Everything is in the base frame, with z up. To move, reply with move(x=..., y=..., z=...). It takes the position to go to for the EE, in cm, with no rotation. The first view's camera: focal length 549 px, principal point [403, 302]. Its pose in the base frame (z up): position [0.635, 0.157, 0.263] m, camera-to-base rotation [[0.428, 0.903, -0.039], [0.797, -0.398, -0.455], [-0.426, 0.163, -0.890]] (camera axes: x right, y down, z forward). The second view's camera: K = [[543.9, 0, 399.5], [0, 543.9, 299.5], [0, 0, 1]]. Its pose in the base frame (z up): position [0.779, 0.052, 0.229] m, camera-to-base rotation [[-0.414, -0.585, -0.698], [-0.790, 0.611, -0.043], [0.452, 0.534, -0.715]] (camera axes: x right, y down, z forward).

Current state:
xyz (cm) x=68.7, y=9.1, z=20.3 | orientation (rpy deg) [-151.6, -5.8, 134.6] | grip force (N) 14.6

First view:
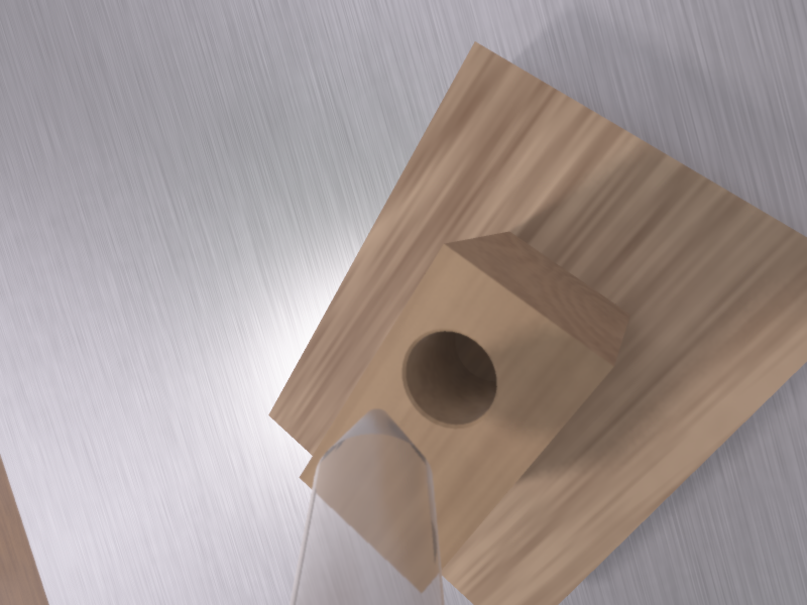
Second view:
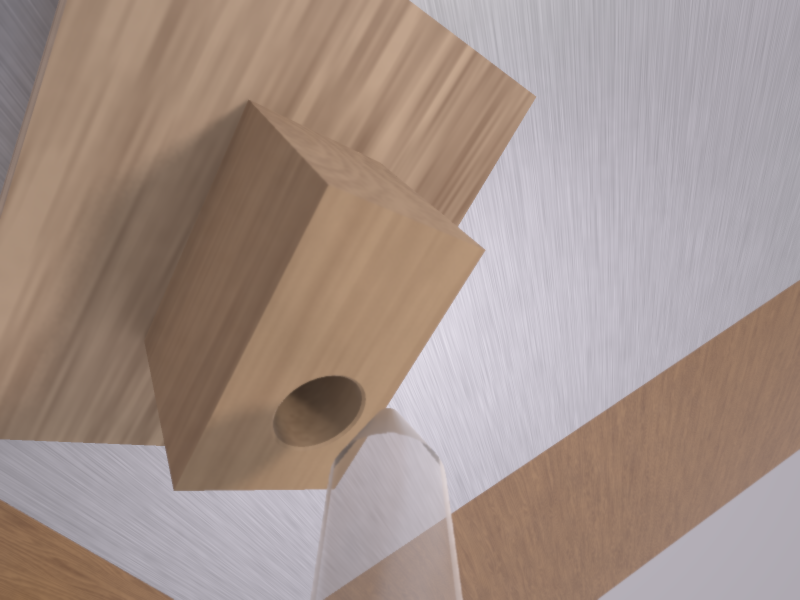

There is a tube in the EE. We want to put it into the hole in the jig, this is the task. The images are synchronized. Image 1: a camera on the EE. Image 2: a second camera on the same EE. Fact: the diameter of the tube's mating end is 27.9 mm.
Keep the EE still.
move(x=68.7, y=9.1, z=20.3)

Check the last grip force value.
14.6 N
